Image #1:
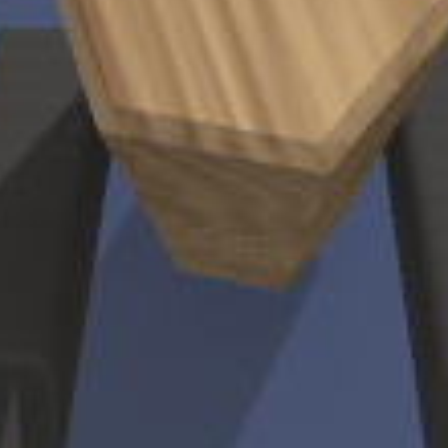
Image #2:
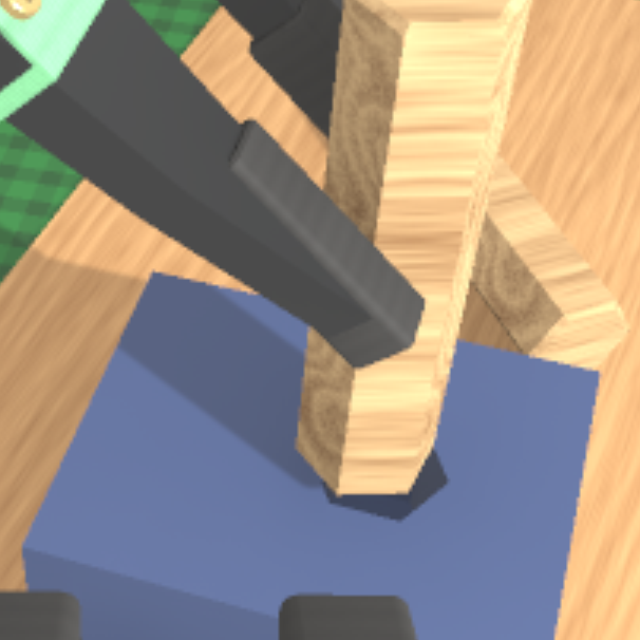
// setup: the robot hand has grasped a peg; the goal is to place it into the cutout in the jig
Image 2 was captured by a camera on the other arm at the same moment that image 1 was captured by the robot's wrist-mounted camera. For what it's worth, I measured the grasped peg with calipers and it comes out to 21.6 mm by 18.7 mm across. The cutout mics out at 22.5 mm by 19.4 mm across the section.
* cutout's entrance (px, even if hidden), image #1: (247, 168)
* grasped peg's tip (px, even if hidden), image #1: (246, 190)
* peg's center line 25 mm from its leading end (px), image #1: (247, 152)
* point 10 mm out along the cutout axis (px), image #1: (247, 153)
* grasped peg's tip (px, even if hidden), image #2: (363, 450)
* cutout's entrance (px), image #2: (378, 465)
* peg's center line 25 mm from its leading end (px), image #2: (381, 342)
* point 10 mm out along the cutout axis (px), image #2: (385, 424)
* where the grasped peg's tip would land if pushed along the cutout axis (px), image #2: (362, 461)
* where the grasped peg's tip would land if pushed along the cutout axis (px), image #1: (246, 193)
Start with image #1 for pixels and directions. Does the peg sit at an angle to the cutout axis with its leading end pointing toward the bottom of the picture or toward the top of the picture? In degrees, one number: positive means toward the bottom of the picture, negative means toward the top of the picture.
0.0
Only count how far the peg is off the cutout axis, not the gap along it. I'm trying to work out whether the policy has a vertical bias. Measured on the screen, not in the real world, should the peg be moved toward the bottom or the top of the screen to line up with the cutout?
Top
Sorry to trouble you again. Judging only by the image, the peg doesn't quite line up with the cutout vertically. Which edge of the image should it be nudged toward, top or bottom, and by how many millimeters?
Top, 2.6 mm
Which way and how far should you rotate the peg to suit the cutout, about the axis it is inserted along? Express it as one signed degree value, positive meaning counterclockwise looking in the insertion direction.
-20.1°
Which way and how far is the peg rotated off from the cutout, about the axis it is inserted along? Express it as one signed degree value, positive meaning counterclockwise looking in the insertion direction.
+20.1°
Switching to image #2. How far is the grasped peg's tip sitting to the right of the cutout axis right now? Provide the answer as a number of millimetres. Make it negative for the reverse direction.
-2.6
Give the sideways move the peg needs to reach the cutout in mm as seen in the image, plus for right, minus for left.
+2.6 mm
